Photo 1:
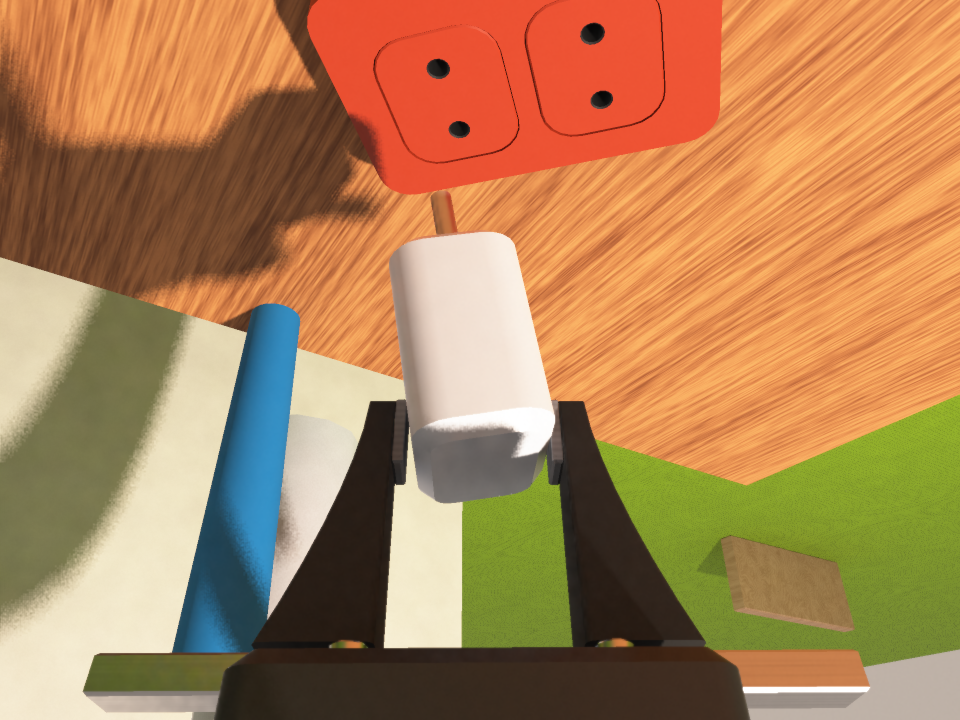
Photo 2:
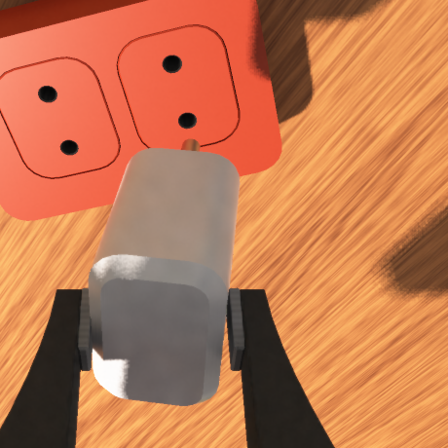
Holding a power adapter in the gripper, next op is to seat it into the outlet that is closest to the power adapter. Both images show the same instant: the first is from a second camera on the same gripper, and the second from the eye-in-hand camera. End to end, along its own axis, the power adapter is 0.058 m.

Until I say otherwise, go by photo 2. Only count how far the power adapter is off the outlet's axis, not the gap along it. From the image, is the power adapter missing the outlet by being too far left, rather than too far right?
No
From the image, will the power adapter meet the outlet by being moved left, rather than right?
Yes
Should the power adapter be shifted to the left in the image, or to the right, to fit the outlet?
It should be shifted to the left.
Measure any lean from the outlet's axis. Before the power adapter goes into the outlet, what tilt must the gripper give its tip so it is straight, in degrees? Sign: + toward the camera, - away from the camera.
+4.0°
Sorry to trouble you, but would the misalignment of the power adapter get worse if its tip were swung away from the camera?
Yes
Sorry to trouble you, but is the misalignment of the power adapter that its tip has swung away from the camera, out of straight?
Yes
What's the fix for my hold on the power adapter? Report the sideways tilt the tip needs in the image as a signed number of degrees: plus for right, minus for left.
-8.6°
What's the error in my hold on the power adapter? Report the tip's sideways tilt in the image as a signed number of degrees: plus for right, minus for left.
8.6°
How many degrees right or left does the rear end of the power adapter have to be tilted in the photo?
8.6° right.
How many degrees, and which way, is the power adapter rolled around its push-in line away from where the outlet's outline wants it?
15.2° clockwise.
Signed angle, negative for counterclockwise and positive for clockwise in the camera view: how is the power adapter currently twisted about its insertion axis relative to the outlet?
15.2°
